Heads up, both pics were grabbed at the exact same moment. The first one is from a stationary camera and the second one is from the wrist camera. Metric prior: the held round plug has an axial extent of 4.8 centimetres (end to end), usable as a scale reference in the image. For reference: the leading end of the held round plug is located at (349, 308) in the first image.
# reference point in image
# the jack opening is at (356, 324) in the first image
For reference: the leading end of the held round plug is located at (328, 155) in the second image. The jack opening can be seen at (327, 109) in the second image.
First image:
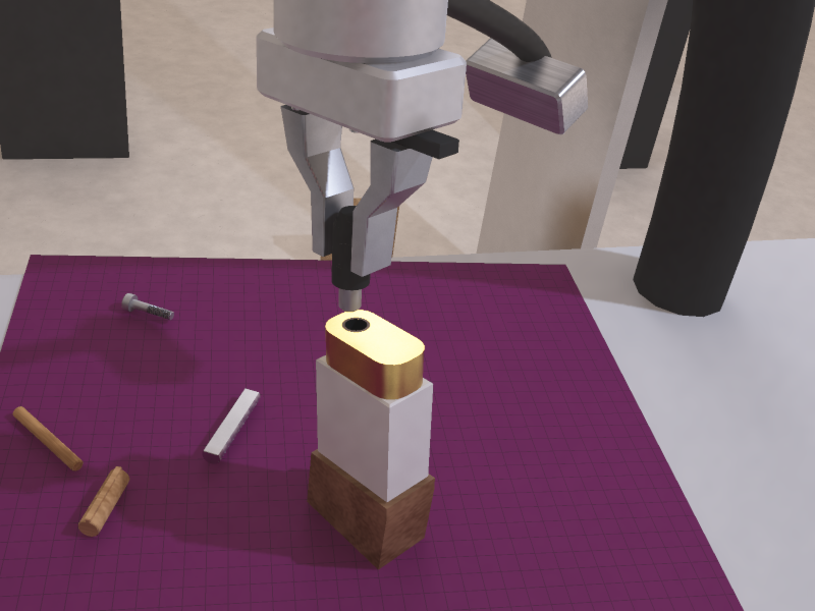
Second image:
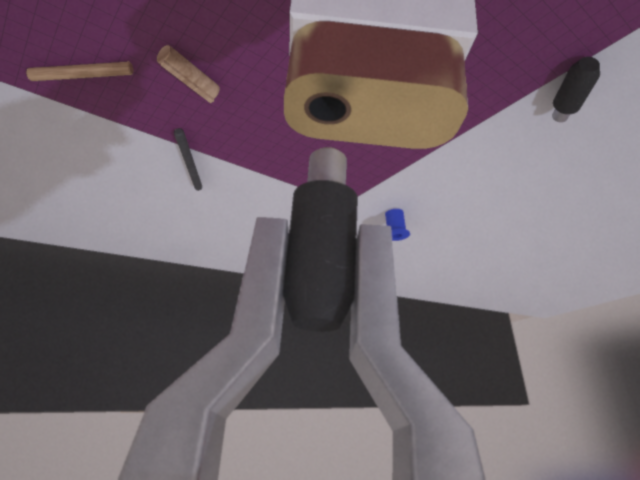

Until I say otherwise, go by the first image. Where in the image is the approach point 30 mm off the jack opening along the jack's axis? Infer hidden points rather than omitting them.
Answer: (356, 268)
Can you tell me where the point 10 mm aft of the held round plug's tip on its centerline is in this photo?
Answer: (350, 289)
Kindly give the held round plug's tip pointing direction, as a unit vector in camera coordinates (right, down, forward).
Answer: [-0.06, 0.87, 0.49]
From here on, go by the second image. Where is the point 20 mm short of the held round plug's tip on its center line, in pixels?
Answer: (323, 217)
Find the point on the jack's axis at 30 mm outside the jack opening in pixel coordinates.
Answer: (319, 203)
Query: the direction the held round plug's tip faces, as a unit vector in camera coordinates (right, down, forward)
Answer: [0.07, -0.89, 0.44]
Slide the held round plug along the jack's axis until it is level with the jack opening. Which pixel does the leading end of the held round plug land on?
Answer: (331, 121)
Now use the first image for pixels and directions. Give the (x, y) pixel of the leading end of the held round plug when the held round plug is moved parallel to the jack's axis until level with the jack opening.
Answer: (349, 330)
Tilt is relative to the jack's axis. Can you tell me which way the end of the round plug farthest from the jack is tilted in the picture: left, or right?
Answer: Right
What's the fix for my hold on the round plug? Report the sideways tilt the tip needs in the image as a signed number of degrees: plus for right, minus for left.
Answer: 2°
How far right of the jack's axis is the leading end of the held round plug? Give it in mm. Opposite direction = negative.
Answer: -3
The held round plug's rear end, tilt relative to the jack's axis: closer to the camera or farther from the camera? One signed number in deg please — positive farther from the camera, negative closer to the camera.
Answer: 1
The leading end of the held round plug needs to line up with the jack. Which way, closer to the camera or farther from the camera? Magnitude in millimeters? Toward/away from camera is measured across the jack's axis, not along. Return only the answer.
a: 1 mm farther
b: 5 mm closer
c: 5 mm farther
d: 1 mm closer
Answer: c
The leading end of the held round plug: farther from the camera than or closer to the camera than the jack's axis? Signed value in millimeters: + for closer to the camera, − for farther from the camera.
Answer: 5
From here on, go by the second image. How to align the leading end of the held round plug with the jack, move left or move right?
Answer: Left
